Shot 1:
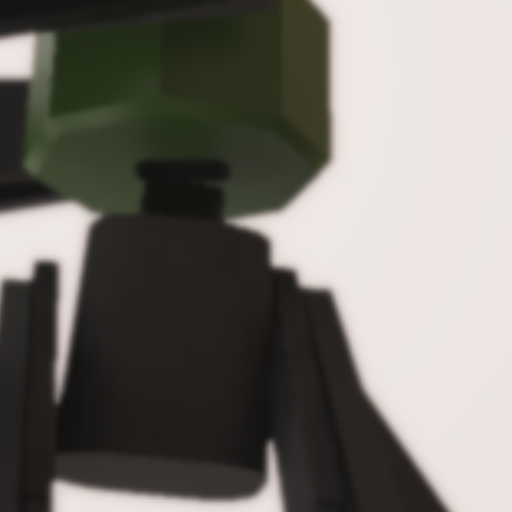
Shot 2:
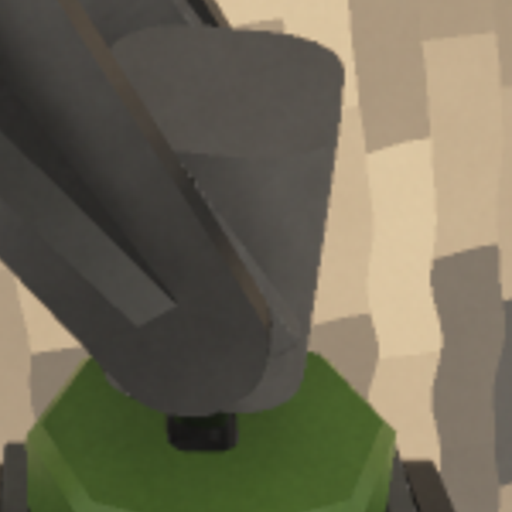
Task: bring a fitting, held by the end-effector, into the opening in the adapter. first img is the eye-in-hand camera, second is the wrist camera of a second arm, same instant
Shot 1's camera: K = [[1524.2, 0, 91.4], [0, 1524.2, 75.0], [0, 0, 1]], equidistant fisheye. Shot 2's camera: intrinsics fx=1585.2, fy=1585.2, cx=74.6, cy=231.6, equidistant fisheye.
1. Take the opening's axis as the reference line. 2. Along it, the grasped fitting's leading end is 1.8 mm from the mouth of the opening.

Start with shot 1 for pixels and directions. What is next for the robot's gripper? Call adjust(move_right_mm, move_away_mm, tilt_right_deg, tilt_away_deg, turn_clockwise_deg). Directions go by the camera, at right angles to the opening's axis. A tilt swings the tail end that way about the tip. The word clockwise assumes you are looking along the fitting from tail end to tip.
adjust(-0.1, -0.2, 3, 0, -11)
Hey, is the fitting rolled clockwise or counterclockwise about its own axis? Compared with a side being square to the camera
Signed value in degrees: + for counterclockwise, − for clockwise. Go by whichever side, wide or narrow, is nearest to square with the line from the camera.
-3
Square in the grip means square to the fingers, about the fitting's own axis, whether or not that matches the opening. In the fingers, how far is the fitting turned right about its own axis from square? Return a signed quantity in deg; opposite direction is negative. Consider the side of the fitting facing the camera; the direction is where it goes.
0
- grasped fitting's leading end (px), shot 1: (183, 190)
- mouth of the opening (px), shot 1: (183, 171)
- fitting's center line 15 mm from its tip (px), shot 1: (168, 348)
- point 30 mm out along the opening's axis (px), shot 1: (170, 496)
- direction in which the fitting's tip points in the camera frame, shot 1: [0.11, -0.89, 0.45]
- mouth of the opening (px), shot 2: (200, 417)
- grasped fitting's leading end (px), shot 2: (204, 397)
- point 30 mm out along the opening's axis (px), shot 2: (216, 57)
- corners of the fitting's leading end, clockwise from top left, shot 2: (184, 365), (237, 371), (226, 432), (170, 425)
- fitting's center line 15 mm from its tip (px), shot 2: (213, 232)
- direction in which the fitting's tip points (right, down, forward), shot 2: [0.01, 0.84, 0.54]
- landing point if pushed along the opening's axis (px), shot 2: (203, 417)
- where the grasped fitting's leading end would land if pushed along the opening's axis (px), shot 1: (183, 172)
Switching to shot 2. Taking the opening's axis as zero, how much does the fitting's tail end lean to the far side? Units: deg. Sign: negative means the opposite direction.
-3
